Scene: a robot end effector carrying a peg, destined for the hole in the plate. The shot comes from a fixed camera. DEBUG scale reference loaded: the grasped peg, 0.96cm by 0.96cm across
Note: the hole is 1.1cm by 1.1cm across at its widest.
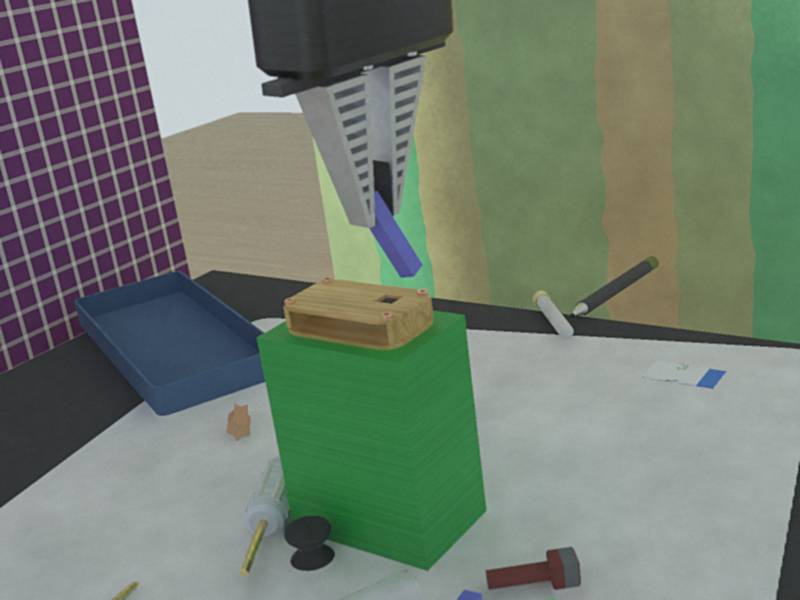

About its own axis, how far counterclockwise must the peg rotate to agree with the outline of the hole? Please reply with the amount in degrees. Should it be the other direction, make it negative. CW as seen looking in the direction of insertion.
2

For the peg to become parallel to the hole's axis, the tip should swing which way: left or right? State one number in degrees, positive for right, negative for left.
-22

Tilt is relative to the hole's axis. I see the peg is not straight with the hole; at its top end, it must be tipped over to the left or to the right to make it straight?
It must be tipped to the right.

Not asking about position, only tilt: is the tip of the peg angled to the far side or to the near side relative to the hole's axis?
far side

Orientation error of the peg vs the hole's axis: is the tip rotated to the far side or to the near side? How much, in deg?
9 degrees to the far side

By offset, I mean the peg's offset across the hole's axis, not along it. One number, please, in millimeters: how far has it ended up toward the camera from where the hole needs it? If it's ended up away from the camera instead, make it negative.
-3 mm

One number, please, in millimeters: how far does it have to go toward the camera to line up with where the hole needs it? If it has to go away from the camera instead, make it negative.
+3 mm
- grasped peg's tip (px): [411, 271]
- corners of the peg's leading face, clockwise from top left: [409, 266], [423, 264], [414, 277], [400, 278]
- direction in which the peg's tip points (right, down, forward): [0.48, 0.74, 0.47]
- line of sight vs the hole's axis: 69 degrees
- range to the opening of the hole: 53.9 cm
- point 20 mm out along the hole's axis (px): [383, 262]
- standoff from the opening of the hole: 12 mm
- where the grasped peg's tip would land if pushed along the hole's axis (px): [414, 292]
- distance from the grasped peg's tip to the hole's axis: 14 mm
